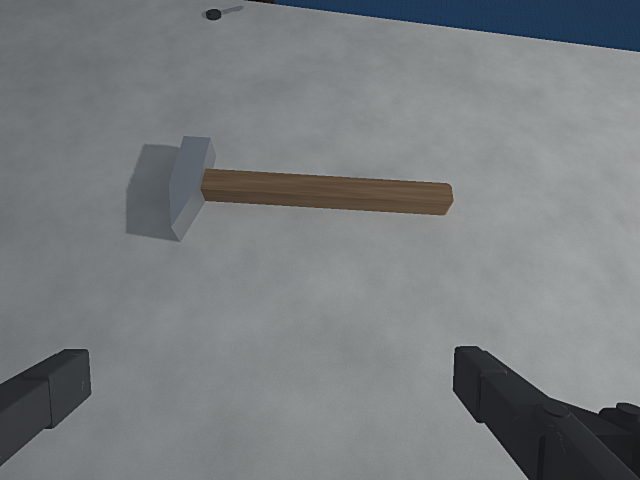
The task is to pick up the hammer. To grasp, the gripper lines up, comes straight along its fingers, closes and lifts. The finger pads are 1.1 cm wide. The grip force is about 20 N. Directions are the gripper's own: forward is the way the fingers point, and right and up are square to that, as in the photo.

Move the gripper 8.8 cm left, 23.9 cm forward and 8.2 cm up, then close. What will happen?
It's held firmly, and lifts cleanly.

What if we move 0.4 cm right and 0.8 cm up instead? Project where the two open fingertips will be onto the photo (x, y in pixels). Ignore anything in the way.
(105, 346) and (468, 344)
